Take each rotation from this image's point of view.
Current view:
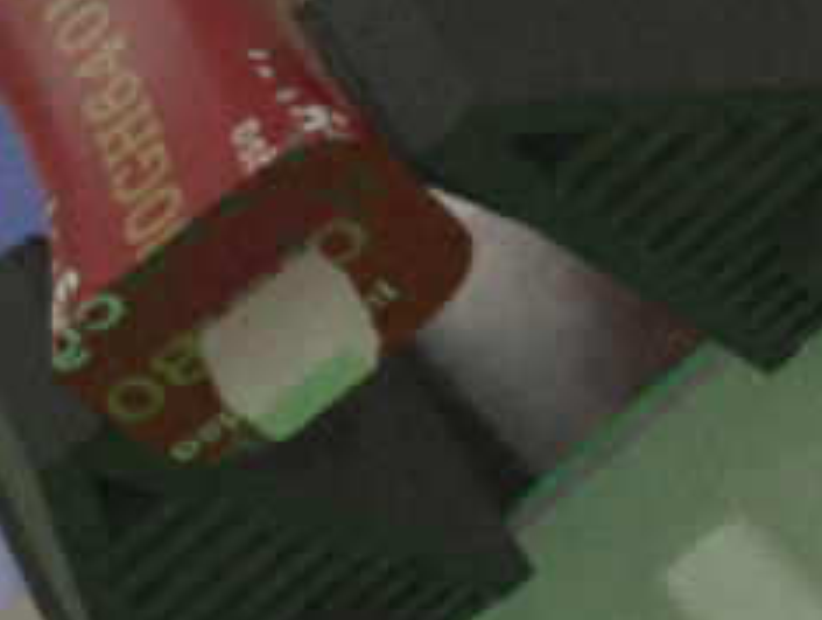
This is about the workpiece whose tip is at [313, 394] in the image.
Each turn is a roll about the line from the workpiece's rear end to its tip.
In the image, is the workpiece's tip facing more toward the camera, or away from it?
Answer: toward

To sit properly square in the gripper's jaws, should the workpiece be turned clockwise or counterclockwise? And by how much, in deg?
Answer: counterclockwise, 5 degrees

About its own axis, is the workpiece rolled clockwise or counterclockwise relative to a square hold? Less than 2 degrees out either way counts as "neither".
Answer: clockwise
